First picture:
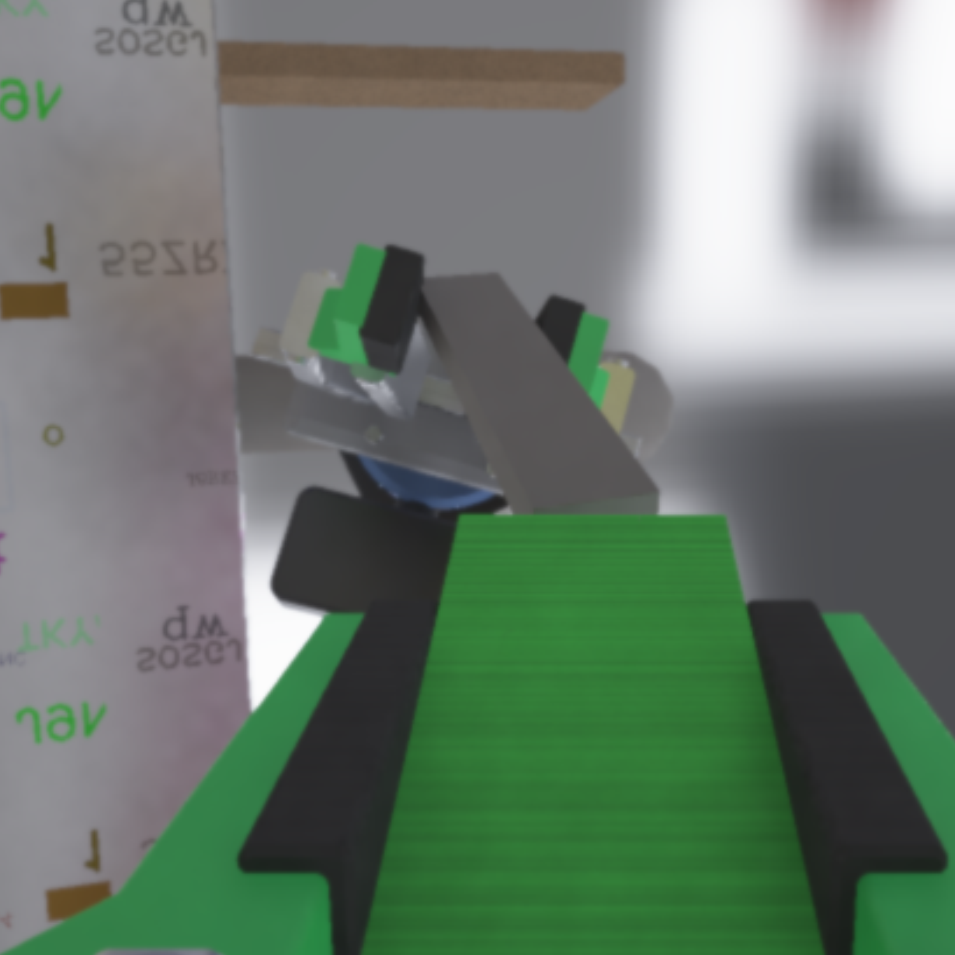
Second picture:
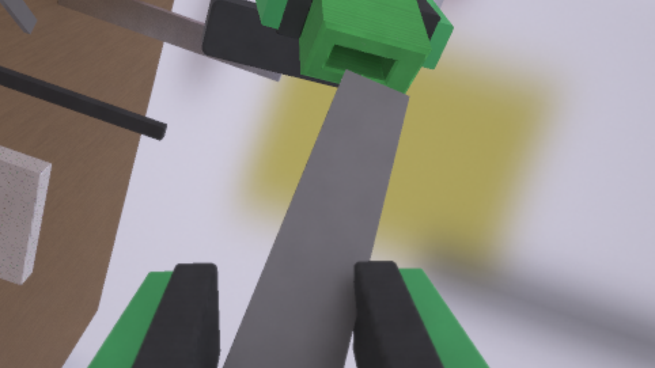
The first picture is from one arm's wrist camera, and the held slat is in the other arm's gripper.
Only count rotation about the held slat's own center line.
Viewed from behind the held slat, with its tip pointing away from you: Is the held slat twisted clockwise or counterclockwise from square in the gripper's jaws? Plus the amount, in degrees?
Clockwise, 17°
